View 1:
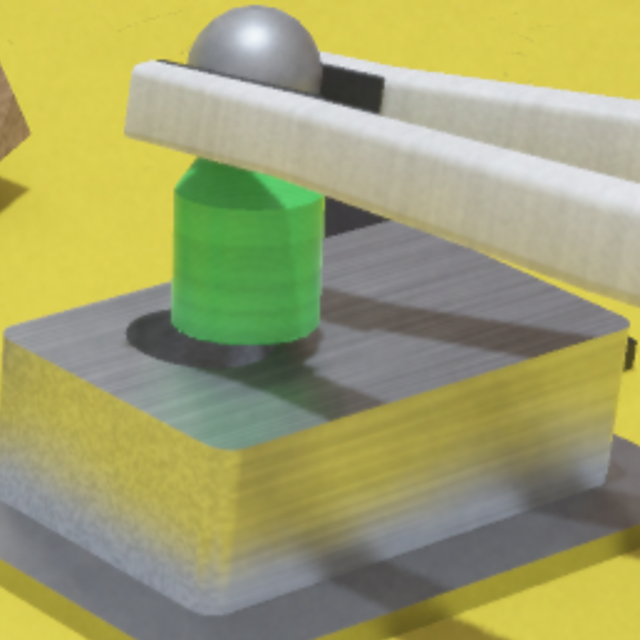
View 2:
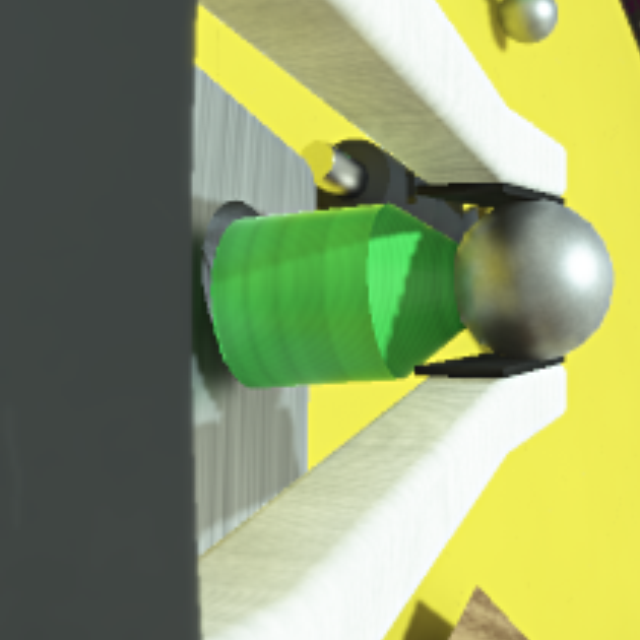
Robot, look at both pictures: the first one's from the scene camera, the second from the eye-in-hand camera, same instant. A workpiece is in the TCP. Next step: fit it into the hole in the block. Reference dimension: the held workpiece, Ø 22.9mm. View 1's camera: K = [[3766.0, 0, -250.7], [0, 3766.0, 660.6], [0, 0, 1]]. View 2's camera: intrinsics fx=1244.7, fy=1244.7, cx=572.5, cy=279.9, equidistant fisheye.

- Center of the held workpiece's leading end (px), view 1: (244, 323)
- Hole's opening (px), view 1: (200, 337)
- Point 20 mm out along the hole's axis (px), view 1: (211, 217)
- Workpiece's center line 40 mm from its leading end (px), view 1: (253, 69)
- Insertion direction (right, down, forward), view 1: [-0.03, 0.88, 0.48]
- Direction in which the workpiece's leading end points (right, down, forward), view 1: [0.02, 0.92, 0.39]
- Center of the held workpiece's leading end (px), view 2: (246, 303)
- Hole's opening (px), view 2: (246, 282)
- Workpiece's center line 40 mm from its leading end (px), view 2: (538, 279)
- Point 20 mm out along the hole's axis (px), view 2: (375, 262)
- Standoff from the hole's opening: 2.9 mm
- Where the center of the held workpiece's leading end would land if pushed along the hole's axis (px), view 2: (228, 306)
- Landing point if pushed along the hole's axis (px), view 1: (243, 340)

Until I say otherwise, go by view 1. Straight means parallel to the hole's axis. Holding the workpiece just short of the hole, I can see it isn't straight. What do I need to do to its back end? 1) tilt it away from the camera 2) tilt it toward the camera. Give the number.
2

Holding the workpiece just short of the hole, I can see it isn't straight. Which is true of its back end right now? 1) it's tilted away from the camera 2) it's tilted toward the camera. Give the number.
1

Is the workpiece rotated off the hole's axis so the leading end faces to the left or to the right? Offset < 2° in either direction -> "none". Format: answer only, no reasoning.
Right

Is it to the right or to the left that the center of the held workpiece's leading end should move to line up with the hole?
Left

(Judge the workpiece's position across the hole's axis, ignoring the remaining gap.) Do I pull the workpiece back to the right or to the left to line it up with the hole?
left
